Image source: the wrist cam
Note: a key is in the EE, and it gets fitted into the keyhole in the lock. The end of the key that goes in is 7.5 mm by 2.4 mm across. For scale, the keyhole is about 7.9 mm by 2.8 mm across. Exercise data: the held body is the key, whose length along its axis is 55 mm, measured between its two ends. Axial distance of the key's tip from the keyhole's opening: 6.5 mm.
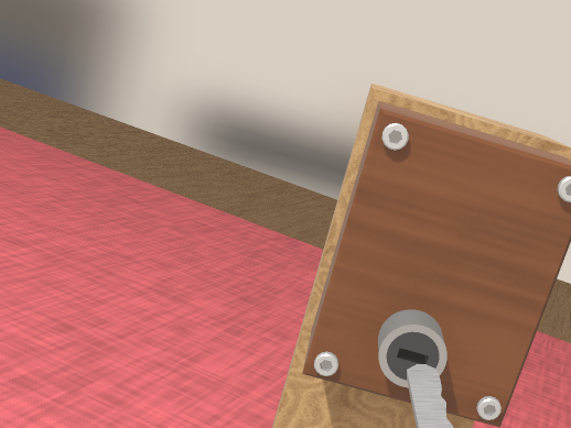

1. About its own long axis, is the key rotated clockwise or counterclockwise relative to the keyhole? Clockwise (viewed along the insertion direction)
counterclockwise
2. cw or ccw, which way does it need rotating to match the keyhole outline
cw
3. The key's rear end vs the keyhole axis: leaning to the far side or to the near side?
far side
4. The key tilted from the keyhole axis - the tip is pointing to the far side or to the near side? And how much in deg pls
2° to the near side
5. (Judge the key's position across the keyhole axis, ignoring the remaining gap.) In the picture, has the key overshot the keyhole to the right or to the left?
It has overshot to the right.
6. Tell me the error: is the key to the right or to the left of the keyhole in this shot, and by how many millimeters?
To the right, 1.5 millimeters
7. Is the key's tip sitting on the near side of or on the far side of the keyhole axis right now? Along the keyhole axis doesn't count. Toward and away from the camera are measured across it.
far side
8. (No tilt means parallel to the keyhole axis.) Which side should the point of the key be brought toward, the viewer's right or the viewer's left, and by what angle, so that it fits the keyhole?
The viewer's right, 2°
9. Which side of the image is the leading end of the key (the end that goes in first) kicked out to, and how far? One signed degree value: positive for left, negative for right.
2°
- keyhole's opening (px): [412, 356]
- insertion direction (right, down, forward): [0.00, -0.27, 0.96]
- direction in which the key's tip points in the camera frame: [-0.04, -0.30, 0.95]
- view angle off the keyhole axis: 23°
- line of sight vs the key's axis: 26°
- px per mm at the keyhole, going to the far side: 3.6
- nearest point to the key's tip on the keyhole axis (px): [414, 366]
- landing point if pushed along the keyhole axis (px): [419, 358]
